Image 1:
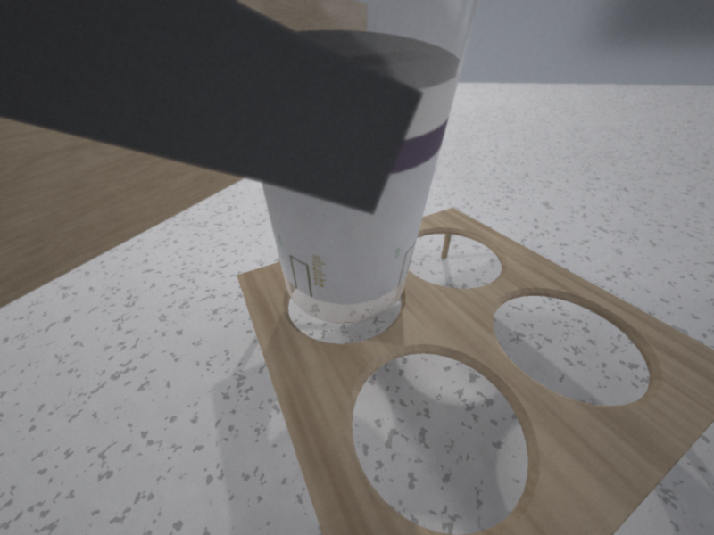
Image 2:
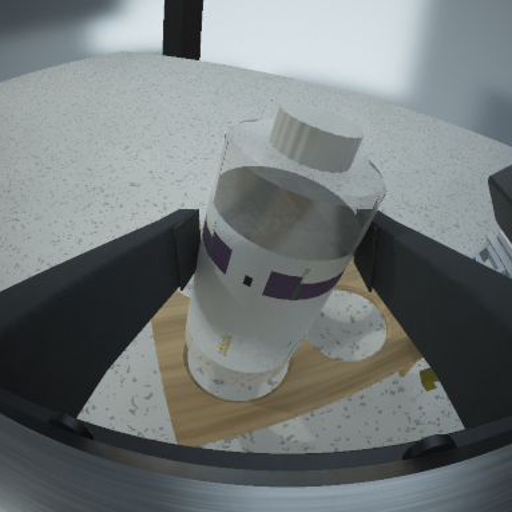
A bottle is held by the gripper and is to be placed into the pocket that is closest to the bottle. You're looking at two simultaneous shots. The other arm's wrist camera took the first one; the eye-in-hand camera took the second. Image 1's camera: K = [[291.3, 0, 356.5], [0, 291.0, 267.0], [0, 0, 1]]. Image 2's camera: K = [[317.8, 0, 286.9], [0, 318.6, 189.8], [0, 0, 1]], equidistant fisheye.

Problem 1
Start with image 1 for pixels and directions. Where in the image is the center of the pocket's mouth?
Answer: (344, 294)
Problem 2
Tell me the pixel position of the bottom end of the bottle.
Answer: (345, 274)
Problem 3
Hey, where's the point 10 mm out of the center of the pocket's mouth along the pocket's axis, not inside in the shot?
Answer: (343, 279)
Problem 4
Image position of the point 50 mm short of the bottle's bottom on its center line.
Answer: (347, 185)
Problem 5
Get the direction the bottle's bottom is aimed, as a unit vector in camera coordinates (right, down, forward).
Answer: [-0.04, 0.66, 0.75]
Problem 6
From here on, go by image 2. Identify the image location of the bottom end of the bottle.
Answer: (238, 339)
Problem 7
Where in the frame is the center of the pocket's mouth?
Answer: (238, 352)
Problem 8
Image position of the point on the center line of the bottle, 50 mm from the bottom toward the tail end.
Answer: (261, 278)
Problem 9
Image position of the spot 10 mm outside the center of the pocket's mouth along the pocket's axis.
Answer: (238, 344)
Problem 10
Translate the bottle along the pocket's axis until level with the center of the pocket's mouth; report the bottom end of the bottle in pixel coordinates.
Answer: (238, 350)
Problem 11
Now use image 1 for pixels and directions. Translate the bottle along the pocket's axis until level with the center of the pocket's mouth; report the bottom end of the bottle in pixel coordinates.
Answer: (347, 294)
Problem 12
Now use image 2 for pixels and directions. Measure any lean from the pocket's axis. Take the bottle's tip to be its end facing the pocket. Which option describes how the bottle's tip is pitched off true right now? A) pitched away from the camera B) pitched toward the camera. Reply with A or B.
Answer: B
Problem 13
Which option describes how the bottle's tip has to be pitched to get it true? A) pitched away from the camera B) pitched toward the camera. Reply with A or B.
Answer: A
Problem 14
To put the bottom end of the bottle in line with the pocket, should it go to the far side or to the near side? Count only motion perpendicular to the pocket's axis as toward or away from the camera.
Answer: Near side
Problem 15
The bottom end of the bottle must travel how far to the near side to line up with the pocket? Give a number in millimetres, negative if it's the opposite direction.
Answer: 1.4
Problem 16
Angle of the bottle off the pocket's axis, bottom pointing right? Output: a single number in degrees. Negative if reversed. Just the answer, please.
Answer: -11.2
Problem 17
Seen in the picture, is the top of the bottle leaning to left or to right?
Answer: right
